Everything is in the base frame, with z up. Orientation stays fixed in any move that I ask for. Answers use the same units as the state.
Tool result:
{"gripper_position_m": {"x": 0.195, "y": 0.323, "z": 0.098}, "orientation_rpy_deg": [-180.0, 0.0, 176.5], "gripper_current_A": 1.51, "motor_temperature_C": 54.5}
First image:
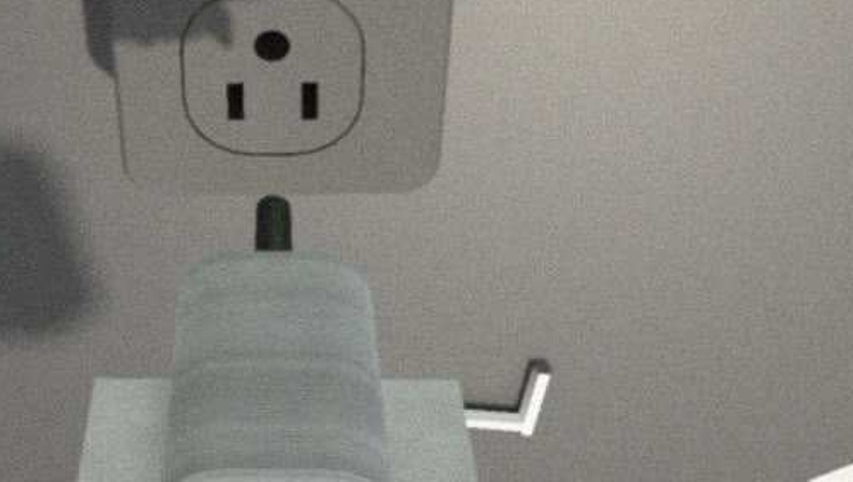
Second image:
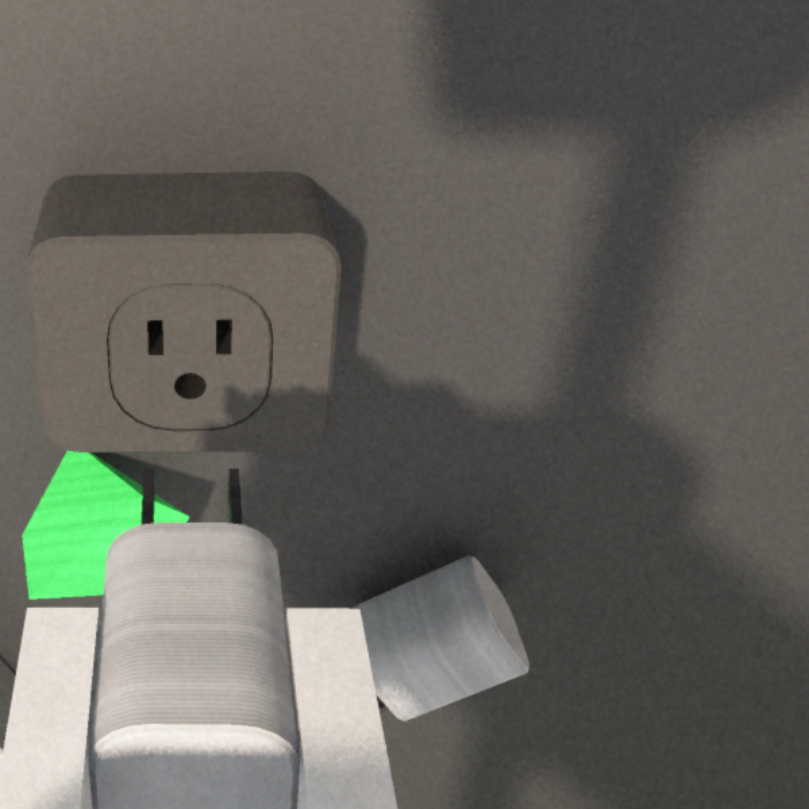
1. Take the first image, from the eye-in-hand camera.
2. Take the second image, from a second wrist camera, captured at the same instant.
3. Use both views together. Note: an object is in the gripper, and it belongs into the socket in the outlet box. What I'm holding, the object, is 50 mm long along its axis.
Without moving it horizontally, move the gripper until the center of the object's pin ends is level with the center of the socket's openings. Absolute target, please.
{"x": 0.195, "y": 0.323, "z": 0.056}

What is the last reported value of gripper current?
1.51 A

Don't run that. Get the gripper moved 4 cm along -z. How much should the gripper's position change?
{"x": 0.000, "y": 0.000, "z": -0.040}
